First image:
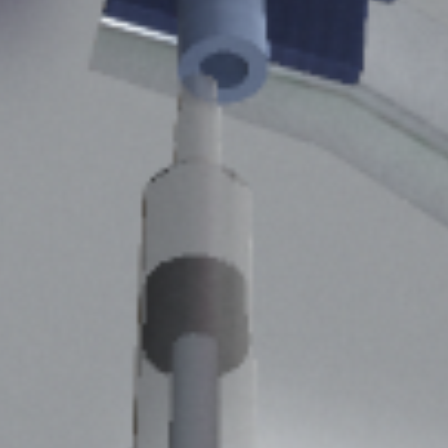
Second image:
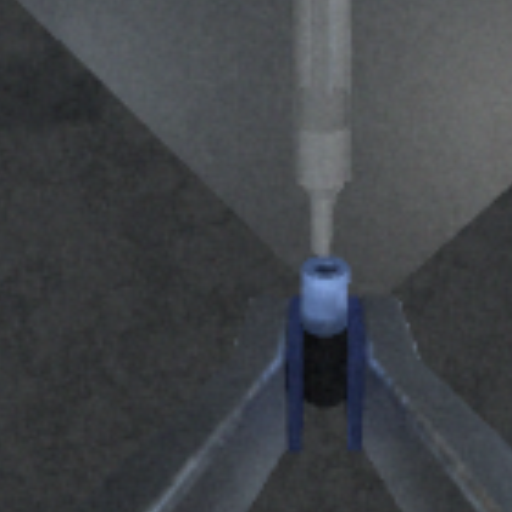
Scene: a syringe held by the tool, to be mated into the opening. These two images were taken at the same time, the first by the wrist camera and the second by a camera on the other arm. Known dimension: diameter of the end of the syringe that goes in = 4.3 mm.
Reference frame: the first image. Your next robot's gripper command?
Tilt the syringe's rear end 2 degrees to the right, pivoting on its tip. Shift the syringe 2.3 mm to the right. Then guide it straight in.
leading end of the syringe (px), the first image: (198, 87)
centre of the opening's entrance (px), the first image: (223, 70)
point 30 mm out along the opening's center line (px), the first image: (238, 333)
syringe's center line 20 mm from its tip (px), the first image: (196, 255)
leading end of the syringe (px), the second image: (321, 251)
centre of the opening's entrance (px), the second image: (325, 267)
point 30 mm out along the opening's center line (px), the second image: (326, 106)
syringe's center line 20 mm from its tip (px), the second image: (322, 145)
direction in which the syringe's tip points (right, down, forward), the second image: [-0.01, 0.86, 0.50]
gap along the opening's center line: 2.0 mm
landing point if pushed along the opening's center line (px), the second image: (321, 261)
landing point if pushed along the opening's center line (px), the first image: (197, 72)
